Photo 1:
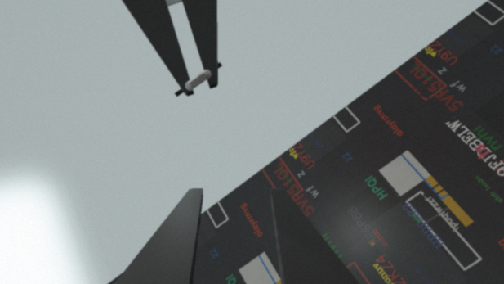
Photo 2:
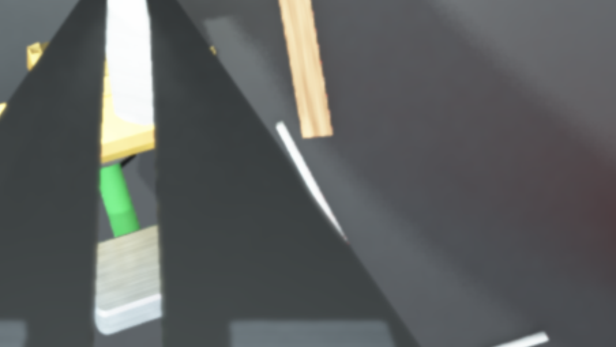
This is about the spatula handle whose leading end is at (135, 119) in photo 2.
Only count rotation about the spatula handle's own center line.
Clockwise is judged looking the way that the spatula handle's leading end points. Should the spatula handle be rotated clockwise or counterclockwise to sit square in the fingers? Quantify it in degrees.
16° counterclockwise

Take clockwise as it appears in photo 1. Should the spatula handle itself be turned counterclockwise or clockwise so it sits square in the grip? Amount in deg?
16° clockwise
